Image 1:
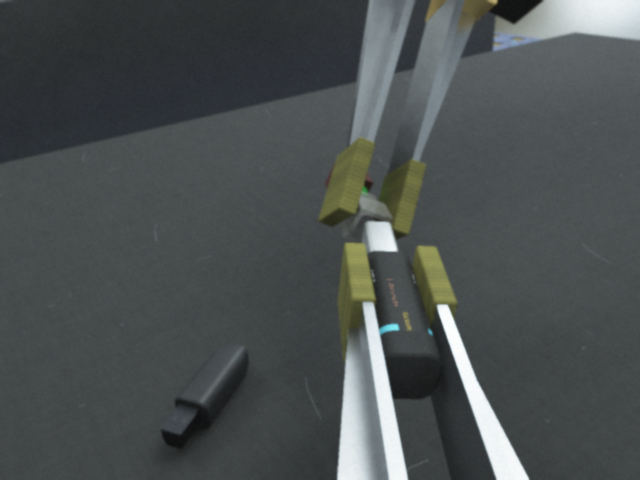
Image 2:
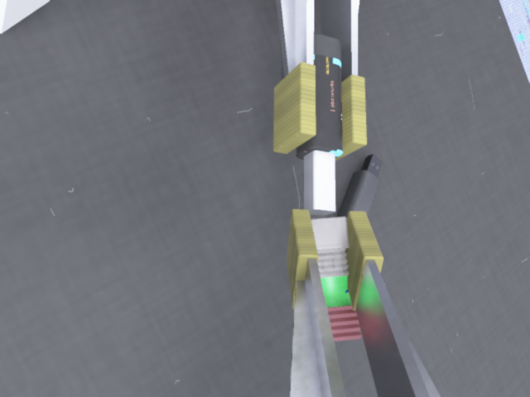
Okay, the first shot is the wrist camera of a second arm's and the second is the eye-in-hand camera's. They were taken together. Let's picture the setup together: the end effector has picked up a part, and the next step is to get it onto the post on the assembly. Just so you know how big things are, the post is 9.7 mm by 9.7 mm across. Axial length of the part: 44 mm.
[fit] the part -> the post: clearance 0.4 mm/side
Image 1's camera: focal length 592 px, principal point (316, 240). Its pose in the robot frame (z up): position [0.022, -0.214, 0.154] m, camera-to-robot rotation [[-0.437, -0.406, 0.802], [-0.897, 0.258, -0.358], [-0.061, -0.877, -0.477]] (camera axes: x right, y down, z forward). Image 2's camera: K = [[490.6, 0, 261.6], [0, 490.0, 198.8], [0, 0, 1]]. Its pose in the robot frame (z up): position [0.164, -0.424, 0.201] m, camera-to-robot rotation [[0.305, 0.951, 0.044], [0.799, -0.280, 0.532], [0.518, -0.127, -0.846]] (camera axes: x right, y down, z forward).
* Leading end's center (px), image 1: (369, 229)
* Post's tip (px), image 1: (376, 233)
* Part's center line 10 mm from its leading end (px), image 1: (363, 216)
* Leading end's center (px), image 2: (324, 220)
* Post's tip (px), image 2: (319, 212)
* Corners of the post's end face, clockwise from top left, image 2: (302, 213), (314, 208), (337, 211), (323, 215)
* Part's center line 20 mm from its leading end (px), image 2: (330, 273)
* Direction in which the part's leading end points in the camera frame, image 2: [-0.09, -0.98, 0.18]
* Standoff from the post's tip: 3 mm
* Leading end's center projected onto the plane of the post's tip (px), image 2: (324, 213)
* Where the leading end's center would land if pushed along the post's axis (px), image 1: (369, 233)

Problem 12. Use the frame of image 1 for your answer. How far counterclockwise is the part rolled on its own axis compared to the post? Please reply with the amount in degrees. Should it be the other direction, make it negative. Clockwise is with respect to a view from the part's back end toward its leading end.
20.4

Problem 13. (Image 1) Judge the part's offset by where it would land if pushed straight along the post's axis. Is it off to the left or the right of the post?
left

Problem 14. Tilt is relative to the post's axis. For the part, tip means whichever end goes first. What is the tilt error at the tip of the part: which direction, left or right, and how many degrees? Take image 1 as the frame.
Right, 6.8°

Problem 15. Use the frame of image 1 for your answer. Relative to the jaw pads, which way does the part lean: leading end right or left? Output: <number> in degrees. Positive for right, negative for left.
6.3

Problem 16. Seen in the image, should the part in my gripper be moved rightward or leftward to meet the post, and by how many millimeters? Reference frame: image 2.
Leftward, 2 mm

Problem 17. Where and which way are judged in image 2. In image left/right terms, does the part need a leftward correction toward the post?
Yes
